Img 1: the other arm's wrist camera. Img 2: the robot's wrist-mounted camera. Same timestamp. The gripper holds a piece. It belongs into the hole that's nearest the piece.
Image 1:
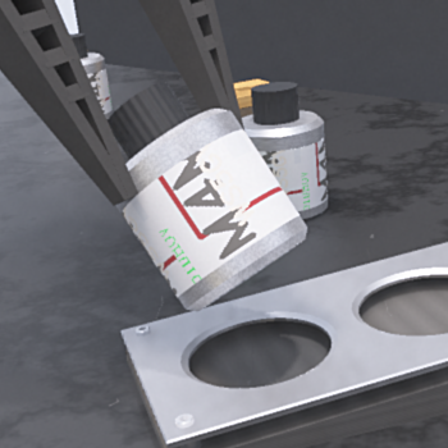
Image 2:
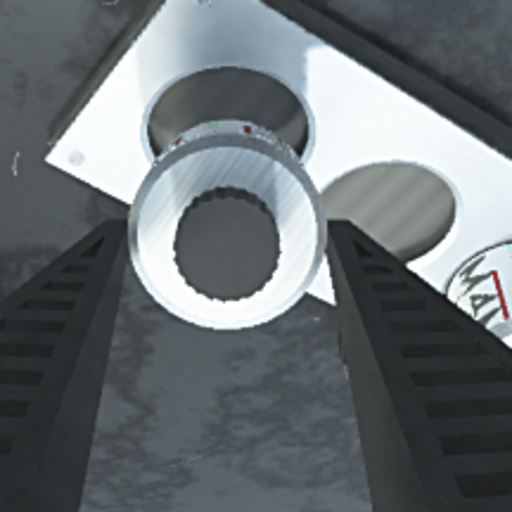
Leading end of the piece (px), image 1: [251, 275]
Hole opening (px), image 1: [258, 347]
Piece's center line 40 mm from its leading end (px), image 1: [156, 133]
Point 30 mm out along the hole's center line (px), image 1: [238, 235]
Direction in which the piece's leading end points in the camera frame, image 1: [0.56, 0.83, 0.09]
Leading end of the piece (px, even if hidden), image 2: [227, 201]
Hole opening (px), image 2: [228, 136]
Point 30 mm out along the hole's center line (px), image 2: [228, 229]
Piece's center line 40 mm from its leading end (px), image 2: [227, 240]
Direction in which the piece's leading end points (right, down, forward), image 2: [0.02, 0.00, 1.00]
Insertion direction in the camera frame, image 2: [0.02, -0.55, 0.84]
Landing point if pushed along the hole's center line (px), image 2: [228, 142]
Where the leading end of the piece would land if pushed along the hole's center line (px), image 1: [263, 348]

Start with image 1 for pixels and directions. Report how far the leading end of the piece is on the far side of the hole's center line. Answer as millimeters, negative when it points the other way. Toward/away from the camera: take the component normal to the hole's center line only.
-1

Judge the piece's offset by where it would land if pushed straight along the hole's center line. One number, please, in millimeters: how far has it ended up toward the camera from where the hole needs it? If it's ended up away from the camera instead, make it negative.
+1 mm

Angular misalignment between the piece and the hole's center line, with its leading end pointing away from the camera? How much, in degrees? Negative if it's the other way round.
-23

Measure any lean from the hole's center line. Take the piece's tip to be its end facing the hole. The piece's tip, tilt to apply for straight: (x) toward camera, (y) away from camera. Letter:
y

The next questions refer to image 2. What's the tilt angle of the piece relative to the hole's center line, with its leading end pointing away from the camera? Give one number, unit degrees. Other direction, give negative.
+33

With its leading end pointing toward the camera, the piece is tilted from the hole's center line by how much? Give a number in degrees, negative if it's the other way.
-33
